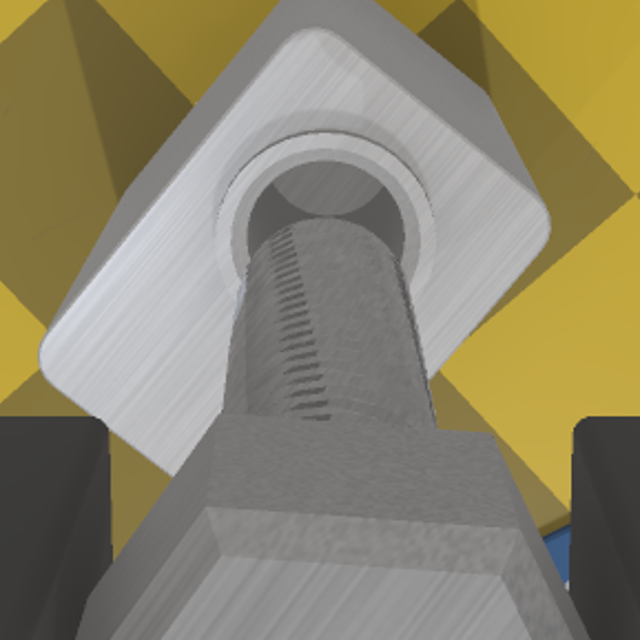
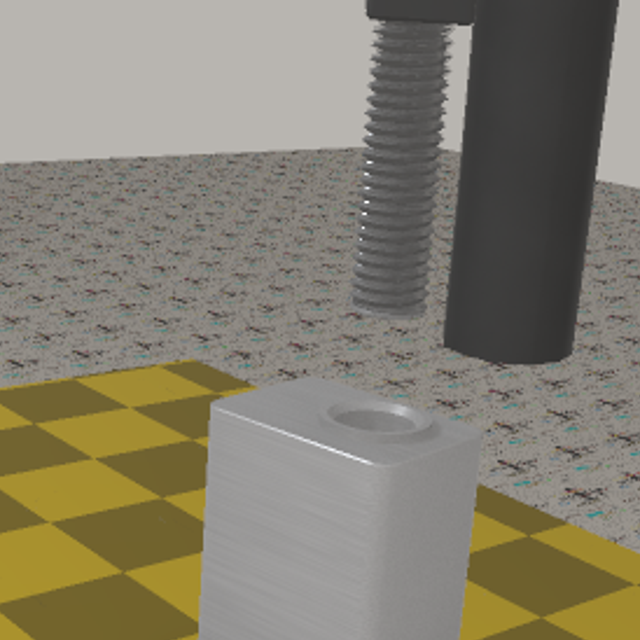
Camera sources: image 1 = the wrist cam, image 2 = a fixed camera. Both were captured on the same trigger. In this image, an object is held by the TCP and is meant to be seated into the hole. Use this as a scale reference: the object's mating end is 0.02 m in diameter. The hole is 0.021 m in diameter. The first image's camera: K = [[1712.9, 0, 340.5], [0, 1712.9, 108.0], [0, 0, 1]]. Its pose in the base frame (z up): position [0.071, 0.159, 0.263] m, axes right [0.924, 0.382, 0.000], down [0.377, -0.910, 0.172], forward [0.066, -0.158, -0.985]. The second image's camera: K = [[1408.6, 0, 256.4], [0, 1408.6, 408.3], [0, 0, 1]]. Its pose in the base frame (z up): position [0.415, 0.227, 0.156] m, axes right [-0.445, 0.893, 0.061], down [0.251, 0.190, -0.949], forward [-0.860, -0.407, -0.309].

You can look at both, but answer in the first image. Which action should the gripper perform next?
It's lined up and straight, so push it straight in.
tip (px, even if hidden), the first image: (323, 297)
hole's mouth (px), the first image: (325, 241)
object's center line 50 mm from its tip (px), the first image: (329, 458)
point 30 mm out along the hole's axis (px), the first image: (323, 306)
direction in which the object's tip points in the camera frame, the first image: [-0.02, -0.17, 0.99]
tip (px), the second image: (387, 310)
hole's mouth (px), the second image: (375, 415)
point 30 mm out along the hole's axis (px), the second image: (385, 302)
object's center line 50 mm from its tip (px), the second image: (406, 108)
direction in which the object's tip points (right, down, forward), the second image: [-0.06, 0.94, 0.33]
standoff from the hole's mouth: 27.9 mm
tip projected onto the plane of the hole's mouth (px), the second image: (377, 415)
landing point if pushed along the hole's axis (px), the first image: (325, 238)
